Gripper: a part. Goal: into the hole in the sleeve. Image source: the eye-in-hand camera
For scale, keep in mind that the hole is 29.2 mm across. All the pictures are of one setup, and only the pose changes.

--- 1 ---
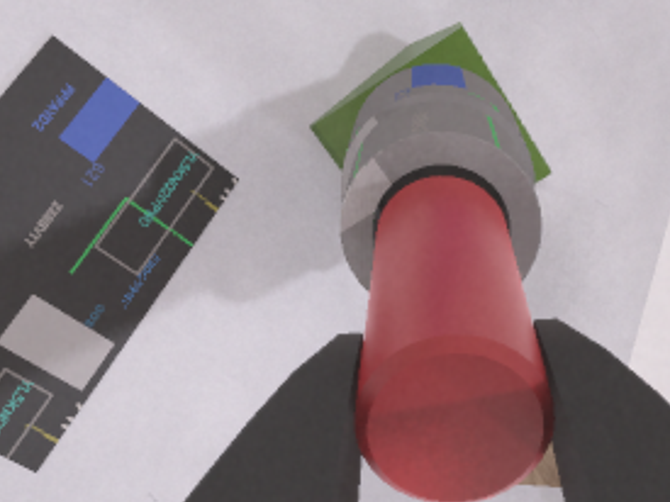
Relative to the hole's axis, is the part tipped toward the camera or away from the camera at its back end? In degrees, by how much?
0 deg

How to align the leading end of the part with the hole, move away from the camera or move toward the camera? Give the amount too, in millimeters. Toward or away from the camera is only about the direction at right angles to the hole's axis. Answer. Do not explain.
0 mm

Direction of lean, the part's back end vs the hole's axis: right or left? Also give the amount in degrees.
0 deg
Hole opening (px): (441, 231)
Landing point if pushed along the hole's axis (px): (441, 231)

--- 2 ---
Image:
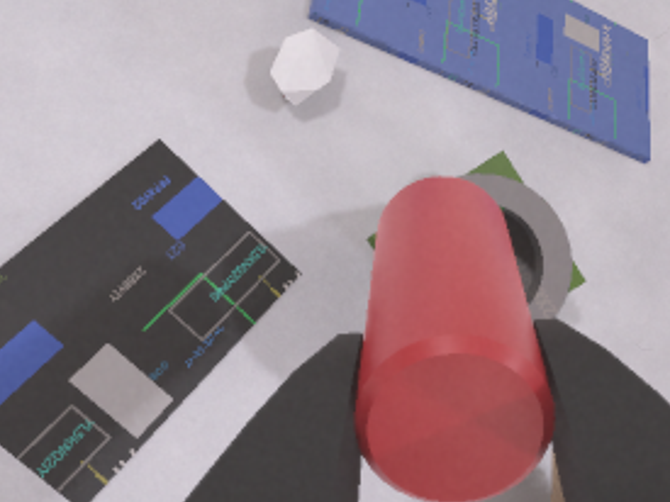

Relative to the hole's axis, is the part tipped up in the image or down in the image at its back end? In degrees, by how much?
Down, 21 deg

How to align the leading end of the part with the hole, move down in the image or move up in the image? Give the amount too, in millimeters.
Down, 7 mm

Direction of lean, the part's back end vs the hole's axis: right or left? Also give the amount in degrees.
Right, 3 deg
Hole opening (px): (480, 265)
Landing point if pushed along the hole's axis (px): (445, 235)

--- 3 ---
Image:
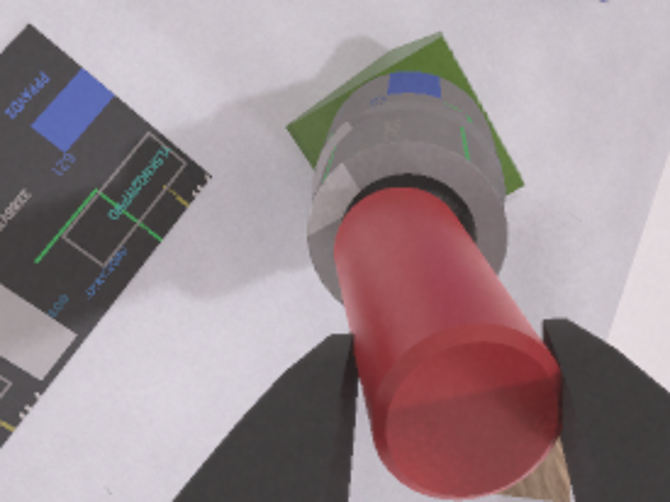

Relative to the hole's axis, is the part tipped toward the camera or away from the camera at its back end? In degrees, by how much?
Toward, 3 deg

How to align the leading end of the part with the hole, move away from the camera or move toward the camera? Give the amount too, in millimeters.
0 mm

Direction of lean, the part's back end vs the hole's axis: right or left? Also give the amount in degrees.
Right, 9 deg
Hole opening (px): (408, 239)
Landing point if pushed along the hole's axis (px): (399, 240)

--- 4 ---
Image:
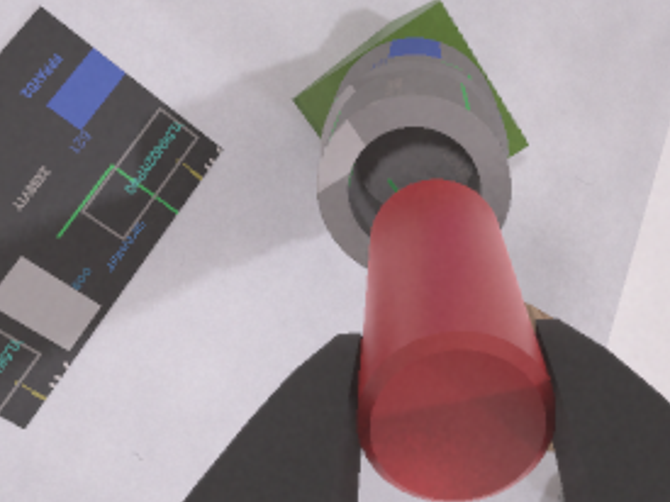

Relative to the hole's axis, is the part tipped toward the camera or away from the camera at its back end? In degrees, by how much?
Toward, 1 deg

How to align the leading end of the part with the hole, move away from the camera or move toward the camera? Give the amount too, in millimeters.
Toward, 6 mm

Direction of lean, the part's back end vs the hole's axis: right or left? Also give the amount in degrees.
Right, 1 deg
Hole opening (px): (414, 192)
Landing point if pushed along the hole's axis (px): (434, 218)

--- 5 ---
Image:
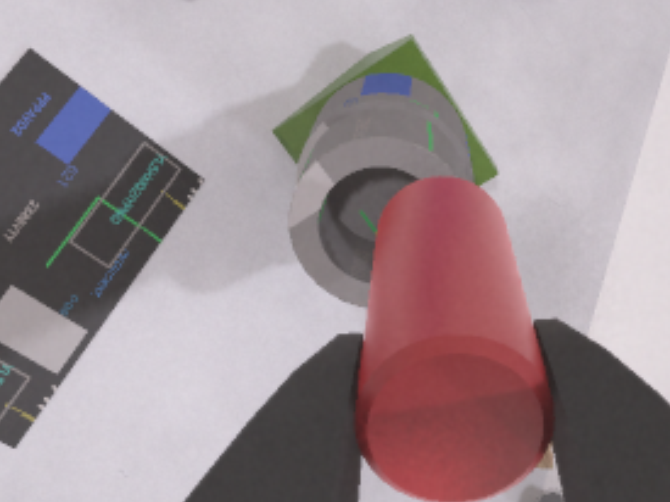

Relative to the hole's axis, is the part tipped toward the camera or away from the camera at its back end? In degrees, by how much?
0 deg

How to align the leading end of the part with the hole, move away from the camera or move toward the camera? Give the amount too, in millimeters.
Away, 6 mm

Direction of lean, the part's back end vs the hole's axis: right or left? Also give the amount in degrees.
0 deg
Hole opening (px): (381, 227)
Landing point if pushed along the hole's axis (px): (439, 203)

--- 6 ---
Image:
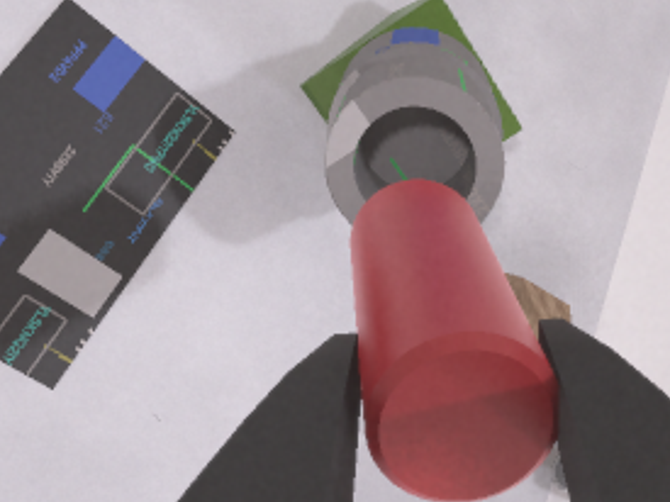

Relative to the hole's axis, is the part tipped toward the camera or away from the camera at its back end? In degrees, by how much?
Toward, 1 deg

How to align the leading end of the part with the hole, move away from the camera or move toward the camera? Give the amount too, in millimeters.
Toward, 6 mm

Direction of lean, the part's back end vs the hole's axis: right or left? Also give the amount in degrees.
Right, 6 deg
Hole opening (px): (415, 167)
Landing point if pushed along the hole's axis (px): (415, 193)

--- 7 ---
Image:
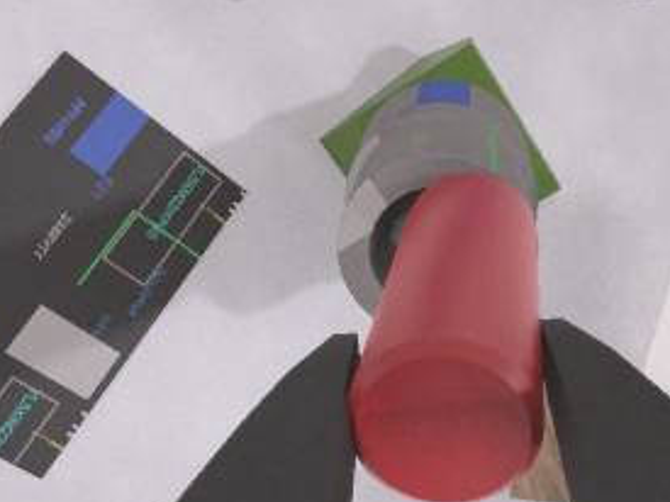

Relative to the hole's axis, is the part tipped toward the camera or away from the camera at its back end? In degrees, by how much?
Away, 1 deg

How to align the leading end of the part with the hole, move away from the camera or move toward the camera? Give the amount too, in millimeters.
Away, 5 mm

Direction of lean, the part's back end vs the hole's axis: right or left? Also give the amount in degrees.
Left, 4 deg
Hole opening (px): (438, 252)
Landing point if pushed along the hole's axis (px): (471, 230)

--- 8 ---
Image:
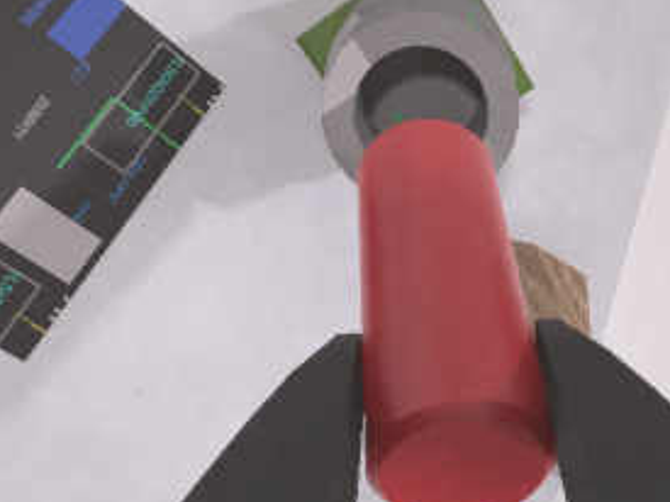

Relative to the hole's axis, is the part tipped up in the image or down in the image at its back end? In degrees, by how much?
Down, 18 deg

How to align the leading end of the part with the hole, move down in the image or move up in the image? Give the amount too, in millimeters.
Up, 7 mm

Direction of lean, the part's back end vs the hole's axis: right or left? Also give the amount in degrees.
Right, 3 deg
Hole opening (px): (421, 115)
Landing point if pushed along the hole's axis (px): (424, 147)
